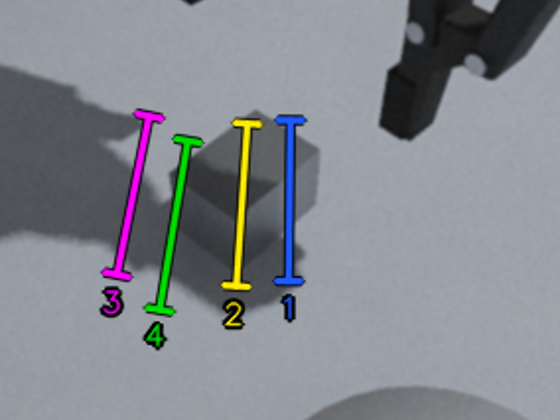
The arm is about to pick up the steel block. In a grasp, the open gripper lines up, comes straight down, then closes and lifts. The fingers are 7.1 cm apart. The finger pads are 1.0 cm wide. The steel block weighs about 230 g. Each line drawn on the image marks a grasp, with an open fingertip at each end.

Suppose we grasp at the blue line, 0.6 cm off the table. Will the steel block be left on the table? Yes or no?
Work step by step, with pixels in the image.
Open fingertips: (288, 281) and (290, 120)
Way in: clear.
The fingers overlap it by 2.1 cm from their tips.
They meet a corner or a slope.
That's too steep for friction to hold.
Answer: Yes
